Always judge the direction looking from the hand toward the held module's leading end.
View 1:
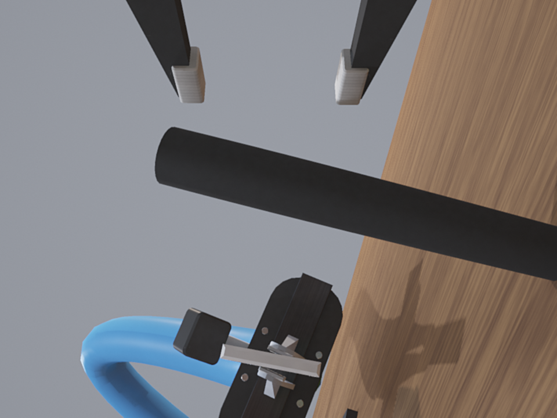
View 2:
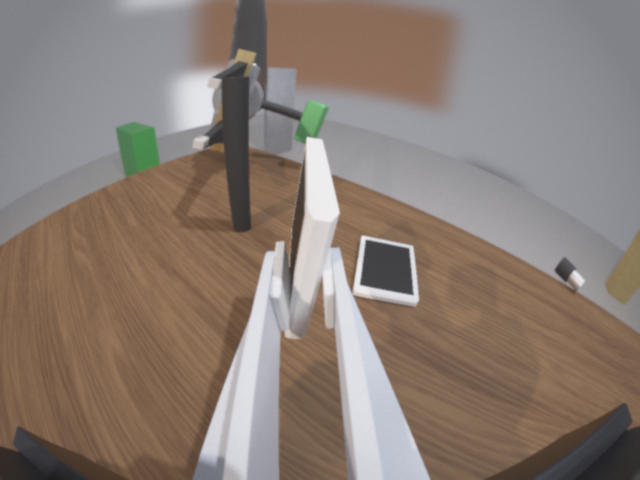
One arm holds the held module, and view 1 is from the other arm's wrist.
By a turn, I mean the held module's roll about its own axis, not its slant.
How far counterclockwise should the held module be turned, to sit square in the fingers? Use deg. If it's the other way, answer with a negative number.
13
